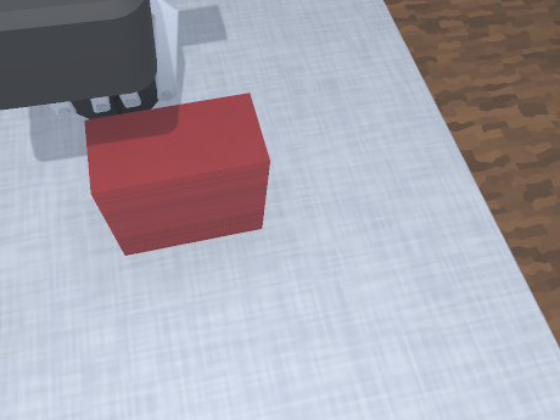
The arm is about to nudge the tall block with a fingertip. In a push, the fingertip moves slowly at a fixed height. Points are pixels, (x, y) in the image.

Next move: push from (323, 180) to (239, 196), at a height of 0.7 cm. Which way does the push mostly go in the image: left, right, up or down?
left

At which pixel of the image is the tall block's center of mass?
(182, 180)

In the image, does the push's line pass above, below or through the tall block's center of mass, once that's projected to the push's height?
Through it

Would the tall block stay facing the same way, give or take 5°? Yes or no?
Yes
